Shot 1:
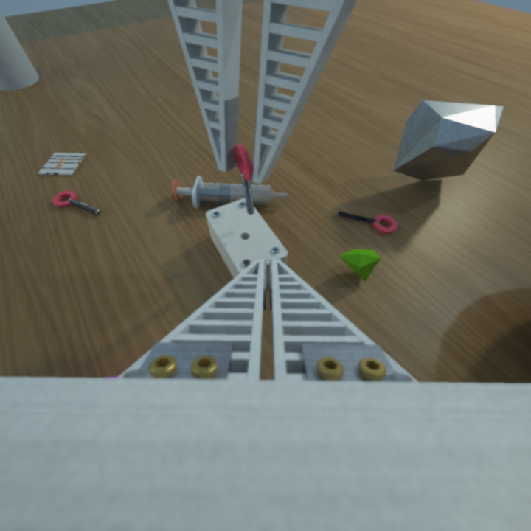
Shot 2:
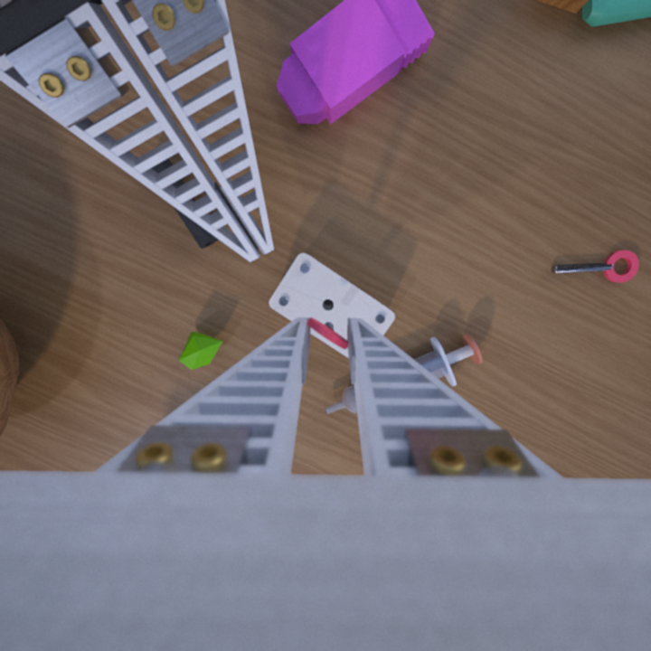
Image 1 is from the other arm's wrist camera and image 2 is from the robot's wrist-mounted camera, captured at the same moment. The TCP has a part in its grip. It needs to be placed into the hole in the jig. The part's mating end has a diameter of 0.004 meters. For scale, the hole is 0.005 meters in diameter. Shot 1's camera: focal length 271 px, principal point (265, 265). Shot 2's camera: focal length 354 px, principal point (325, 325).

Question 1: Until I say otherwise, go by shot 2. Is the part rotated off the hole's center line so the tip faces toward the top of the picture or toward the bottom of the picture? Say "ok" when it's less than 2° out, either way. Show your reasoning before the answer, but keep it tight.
Tip at (328, 326)
30 mm back along its center line: (328, 332)
If it were straight, that would be at (328, 342)
The difference has a component of 9.9 px toward the top of the picture
At about 3.02 px/mm, that's 9.9 / 3.02 = 3.3 mm
Its back end leans asin(3.3 / 30) = 6° that way, so its tip points toward the bottom of the picture
Final answer: down

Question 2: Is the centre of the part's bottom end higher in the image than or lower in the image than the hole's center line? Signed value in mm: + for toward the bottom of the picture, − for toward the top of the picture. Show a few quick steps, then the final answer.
Tip at (328, 326), hole at (328, 304)
Gap along the axis ≈ 11.4 mm
Pushed straight in, it lands at (328, 322)
Its miss has a component of 17.1 px toward the bottom of the picture
Scale that way ≈ 2.26 px/mm
Offset = 17.1 / 2.26 = 7.6 mm
Final answer: 7.6

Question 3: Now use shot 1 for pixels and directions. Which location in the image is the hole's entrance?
(245, 236)

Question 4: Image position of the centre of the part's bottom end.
(250, 212)

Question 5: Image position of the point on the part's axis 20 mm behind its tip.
(246, 183)

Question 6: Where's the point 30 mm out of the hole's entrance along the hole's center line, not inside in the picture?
(241, 192)

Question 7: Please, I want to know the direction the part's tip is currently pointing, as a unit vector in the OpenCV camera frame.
[0.05, 0.49, 0.87]

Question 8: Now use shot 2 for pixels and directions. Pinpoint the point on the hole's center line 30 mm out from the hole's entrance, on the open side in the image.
(327, 314)

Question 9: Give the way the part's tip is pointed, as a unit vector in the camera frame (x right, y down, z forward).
[0.01, -0.06, 1.00]

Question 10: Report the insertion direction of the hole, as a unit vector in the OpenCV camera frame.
[0.01, -0.17, 0.99]

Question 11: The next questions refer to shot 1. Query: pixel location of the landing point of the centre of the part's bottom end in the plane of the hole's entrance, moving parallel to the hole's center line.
(251, 226)

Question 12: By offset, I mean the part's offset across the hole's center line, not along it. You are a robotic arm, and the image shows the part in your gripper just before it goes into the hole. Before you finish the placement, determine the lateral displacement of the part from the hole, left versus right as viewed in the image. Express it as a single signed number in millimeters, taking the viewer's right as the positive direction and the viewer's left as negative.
+3.9 mm

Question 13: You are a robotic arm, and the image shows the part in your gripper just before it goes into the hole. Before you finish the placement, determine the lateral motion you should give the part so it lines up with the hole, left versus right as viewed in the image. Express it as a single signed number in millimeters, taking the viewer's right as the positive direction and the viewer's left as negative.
-3.9 mm
